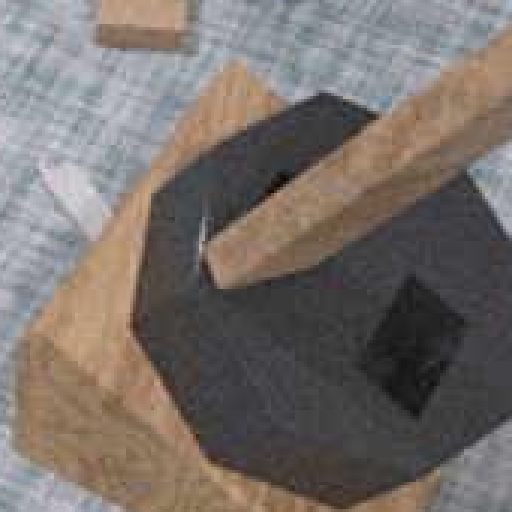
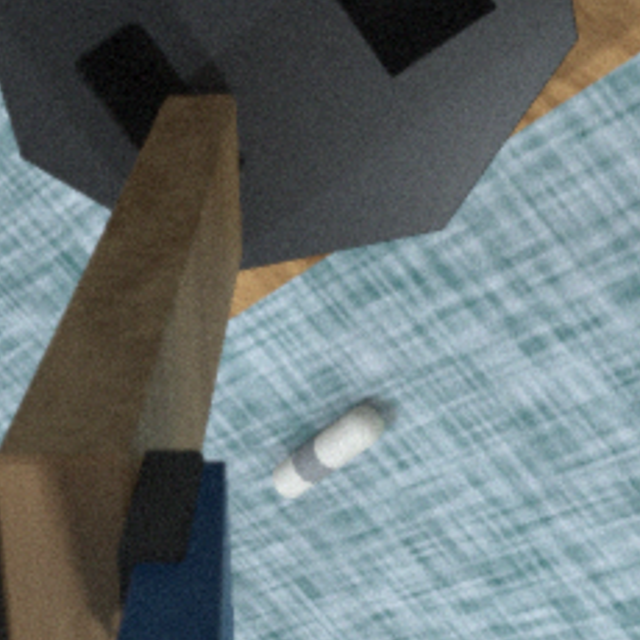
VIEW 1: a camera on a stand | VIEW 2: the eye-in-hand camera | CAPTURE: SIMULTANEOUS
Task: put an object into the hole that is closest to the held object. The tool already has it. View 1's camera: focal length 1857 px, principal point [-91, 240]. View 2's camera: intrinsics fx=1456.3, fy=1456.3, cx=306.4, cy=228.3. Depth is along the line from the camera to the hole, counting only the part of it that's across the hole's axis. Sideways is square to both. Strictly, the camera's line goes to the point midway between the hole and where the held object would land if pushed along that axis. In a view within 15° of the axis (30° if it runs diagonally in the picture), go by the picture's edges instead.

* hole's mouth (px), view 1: [276, 225]
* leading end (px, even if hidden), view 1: [257, 257]
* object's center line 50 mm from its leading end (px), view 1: [373, 178]
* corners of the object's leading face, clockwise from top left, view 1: [203, 248], [293, 226], [310, 265], [219, 288]
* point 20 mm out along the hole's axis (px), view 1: [320, 195]
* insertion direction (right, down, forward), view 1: [-0.37, 0.36, 0.86]
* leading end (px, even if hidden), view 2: [204, 178]
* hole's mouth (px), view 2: [160, 114]
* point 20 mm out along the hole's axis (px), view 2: [145, 147]
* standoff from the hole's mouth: 2.1 mm
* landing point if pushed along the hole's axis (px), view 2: [205, 175]
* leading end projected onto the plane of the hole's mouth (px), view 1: [252, 259]
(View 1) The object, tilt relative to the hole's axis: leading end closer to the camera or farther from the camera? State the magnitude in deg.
0 degrees
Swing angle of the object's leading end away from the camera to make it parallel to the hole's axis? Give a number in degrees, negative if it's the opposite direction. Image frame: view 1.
0
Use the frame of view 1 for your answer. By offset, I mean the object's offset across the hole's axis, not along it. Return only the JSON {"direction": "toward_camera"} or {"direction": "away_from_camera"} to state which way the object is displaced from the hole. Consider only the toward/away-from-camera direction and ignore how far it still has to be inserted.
{"direction": "toward_camera"}
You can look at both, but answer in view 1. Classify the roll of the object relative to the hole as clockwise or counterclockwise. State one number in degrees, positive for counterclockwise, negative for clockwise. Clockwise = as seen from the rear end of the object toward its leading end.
-34
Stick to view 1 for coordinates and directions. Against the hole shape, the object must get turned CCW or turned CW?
CCW
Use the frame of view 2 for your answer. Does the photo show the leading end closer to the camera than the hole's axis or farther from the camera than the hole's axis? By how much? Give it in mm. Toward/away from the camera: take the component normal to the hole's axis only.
farther, 7.5 mm
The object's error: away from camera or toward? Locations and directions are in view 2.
Away from the camera.
